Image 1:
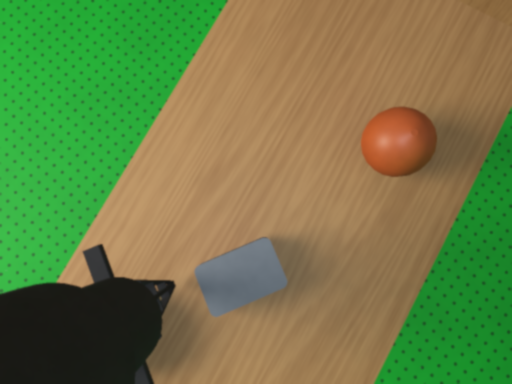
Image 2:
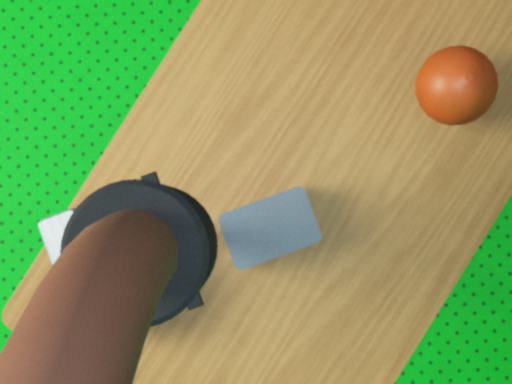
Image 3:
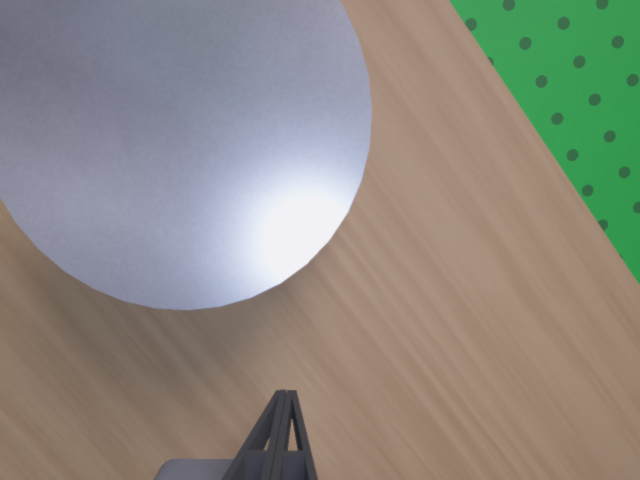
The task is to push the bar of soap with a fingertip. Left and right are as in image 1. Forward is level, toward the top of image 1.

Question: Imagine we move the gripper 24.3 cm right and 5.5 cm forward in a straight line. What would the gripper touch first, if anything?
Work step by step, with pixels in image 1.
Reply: Path of the gripper's tip: (171, 284) to (409, 229)
Height above the table: 1.1 cm to 1.1 cm
After 2.5 cm, a finger hits the bar of soap at (196, 277).
Answer: The bar of soap
